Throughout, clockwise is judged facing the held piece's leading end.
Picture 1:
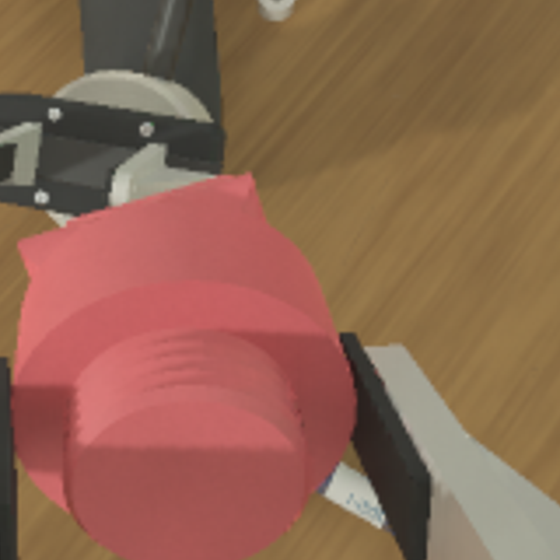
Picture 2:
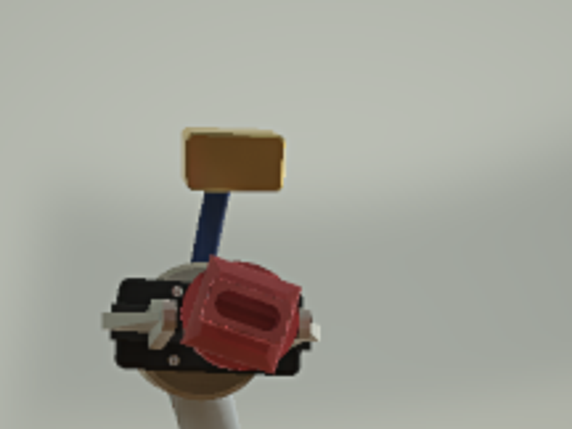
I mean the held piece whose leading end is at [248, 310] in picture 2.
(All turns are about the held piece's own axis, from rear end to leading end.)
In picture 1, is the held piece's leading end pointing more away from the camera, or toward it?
away
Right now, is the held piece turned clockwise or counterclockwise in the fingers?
clockwise
